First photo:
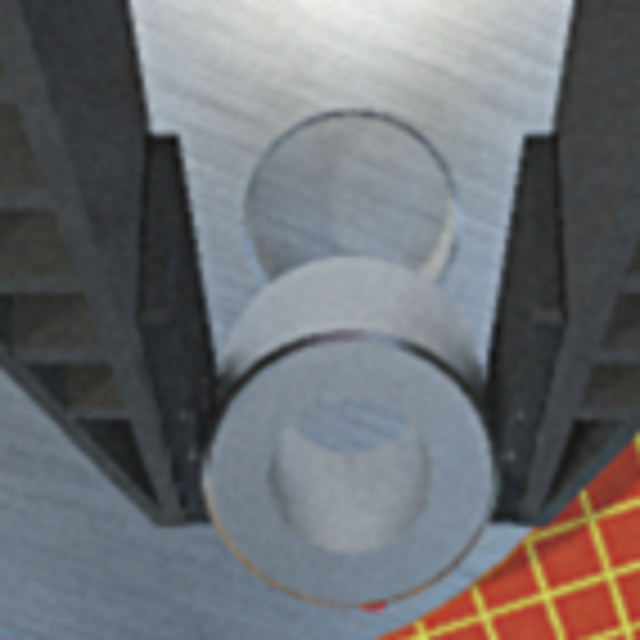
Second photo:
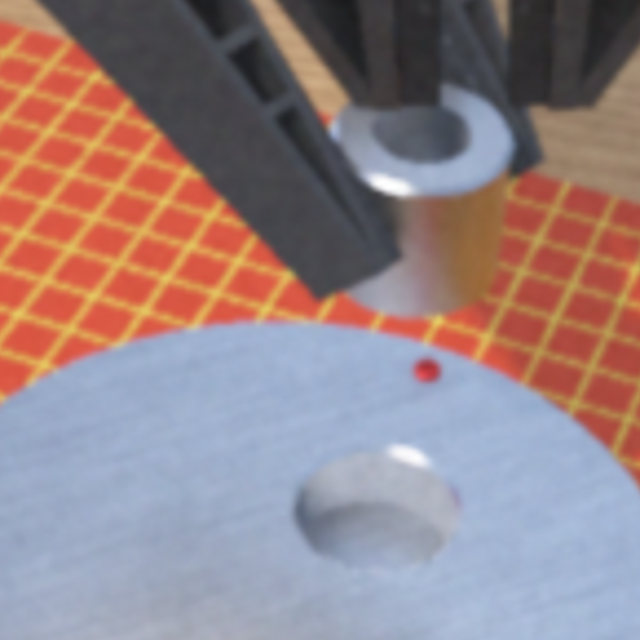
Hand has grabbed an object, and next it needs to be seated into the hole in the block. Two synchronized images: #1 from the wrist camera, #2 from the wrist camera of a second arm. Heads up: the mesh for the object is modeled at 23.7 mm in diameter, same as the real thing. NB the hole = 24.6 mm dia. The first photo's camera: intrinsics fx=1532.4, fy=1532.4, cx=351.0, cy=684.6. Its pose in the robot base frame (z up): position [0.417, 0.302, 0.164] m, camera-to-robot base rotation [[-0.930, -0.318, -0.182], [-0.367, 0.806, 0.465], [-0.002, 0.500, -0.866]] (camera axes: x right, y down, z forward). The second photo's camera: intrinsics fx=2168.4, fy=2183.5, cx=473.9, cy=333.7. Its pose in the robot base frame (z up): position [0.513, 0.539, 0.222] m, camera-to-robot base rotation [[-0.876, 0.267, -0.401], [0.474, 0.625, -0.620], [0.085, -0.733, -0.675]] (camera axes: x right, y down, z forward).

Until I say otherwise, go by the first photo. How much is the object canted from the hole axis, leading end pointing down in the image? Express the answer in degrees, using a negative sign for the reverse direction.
0

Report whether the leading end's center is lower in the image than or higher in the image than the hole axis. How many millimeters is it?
Lower, 2.5 mm
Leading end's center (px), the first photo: (351, 386)
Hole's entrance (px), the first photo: (351, 224)
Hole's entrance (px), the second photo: (376, 507)
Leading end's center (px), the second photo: (411, 258)
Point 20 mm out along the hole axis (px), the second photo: (384, 413)
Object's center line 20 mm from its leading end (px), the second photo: (422, 142)
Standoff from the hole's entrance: 51.3 mm
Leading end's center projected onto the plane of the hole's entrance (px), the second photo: (389, 515)
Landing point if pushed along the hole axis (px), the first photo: (352, 245)
